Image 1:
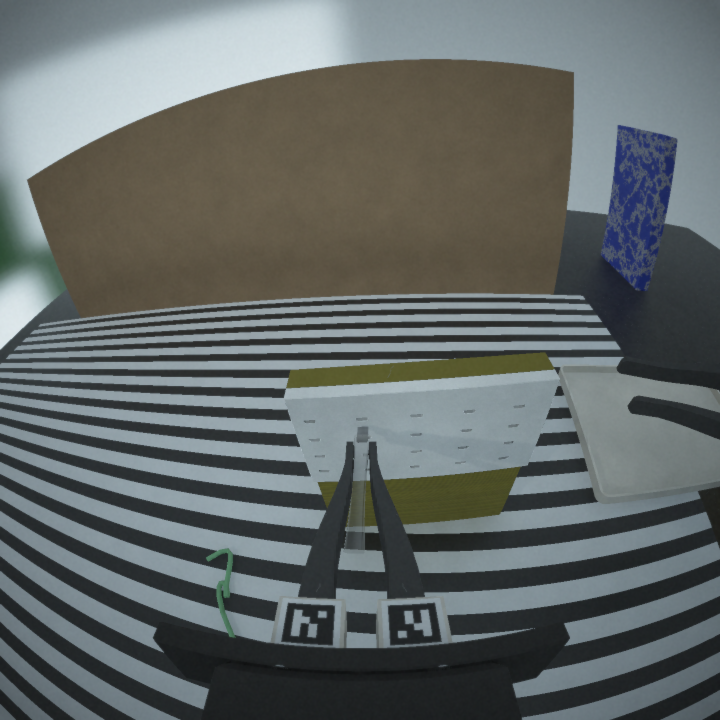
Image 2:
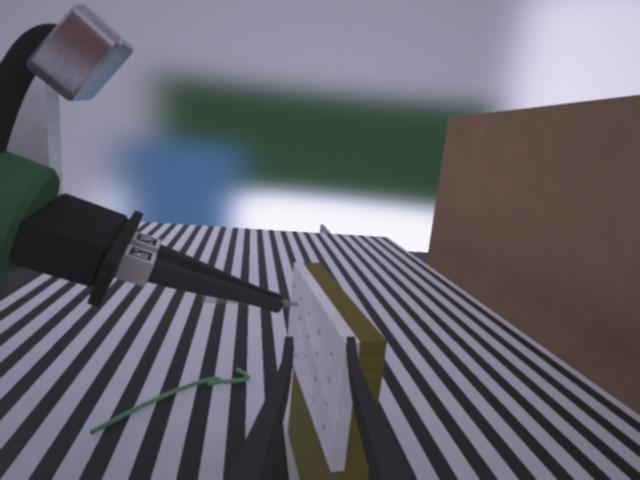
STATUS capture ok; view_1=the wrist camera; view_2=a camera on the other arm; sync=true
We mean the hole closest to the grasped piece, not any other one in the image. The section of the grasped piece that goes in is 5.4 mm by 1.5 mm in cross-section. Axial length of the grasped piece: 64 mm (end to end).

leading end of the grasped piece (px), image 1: [363, 427]
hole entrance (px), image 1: [362, 419]
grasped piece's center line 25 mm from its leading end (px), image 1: [360, 469]
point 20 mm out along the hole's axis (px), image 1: [362, 453]
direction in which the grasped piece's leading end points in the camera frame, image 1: [0.06, -0.58, 0.81]
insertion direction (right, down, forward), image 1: [0.01, -0.62, 0.78]
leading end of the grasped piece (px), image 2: [297, 304]
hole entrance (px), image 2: [301, 299]
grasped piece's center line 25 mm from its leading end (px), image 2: [261, 302]
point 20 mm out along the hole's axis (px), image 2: [272, 299]
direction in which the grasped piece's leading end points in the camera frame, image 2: [0.97, 0.09, 0.23]
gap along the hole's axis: 0.0019 m
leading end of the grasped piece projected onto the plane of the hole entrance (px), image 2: [300, 304]
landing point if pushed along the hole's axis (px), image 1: [363, 424]
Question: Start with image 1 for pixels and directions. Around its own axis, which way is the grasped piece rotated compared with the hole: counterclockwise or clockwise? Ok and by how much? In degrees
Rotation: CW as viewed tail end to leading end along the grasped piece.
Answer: Unclear from this view: somewhere between 26.0° clockwise and 5.0° counterclockwise. A closer look or another angle would help.
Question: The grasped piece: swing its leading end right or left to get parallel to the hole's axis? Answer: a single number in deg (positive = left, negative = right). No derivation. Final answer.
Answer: +2.5
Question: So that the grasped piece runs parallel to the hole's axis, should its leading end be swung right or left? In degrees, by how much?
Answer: 2.5° left
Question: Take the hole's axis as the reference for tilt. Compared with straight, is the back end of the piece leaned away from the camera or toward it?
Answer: Toward the camera
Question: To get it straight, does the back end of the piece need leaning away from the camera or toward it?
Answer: Away from the camera
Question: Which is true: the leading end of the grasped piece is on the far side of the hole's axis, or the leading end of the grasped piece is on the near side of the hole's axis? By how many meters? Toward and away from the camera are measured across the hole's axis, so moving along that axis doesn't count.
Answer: 0.0037 m to the far side
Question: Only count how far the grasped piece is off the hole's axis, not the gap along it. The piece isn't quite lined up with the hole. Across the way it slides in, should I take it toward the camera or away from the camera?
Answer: toward
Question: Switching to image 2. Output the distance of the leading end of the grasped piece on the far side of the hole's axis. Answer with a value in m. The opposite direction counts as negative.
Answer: +0.0014
